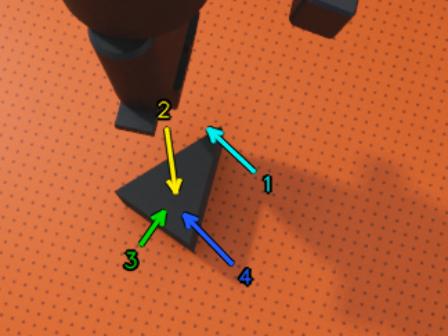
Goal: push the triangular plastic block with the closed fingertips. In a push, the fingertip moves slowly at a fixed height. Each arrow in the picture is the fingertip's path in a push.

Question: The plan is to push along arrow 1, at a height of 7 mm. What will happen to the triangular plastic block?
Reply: It slides, and turns counterclockwise by about 25° (seen from above).
